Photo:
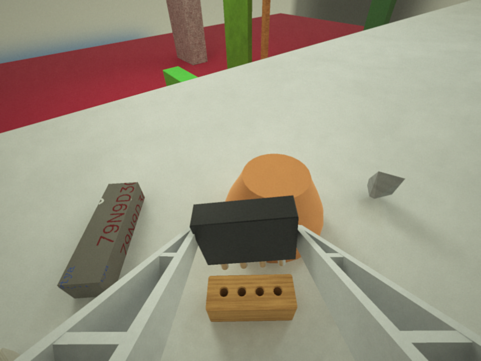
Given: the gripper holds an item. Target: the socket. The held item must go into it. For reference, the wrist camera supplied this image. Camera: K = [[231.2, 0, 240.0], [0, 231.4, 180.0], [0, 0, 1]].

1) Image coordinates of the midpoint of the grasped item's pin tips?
(253, 264)
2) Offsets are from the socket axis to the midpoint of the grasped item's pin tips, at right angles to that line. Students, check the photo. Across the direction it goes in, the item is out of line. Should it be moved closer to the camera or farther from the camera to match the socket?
Closer
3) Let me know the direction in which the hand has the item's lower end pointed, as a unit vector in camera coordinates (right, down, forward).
[0.13, 0.72, 0.69]
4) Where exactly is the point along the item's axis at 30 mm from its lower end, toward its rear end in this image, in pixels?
(245, 222)
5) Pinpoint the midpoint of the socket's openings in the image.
(250, 291)
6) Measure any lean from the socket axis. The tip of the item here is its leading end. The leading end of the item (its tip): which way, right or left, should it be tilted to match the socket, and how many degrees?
Left, 5.6°
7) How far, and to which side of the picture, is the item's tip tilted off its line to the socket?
5.6° to the right
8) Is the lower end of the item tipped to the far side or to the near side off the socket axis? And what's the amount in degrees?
Far side, 0.4 degrees
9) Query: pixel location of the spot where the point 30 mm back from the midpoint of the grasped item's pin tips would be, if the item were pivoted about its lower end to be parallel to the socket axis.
(253, 221)
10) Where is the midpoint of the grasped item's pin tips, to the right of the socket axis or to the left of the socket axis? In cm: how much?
Right, 0.1 cm
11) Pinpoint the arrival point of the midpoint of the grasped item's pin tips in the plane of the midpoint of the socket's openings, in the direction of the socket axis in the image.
(252, 278)
